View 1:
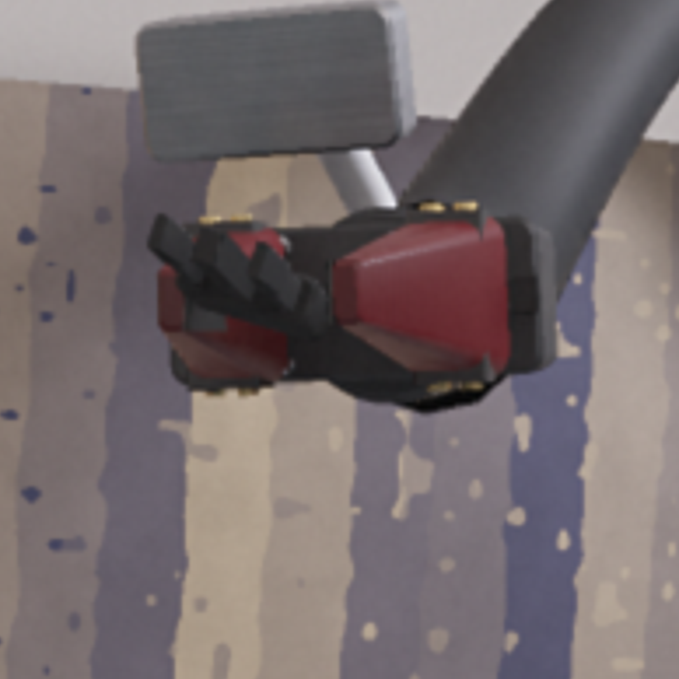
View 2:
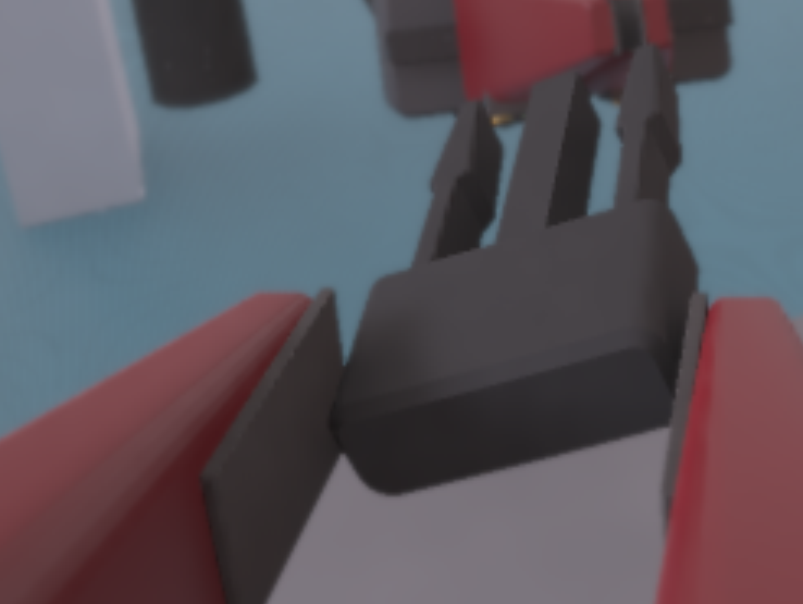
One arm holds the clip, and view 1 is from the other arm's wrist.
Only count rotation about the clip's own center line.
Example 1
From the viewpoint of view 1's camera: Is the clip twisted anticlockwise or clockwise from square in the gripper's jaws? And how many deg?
18° clockwise

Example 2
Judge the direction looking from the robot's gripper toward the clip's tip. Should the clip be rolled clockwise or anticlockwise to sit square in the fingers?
Clockwise
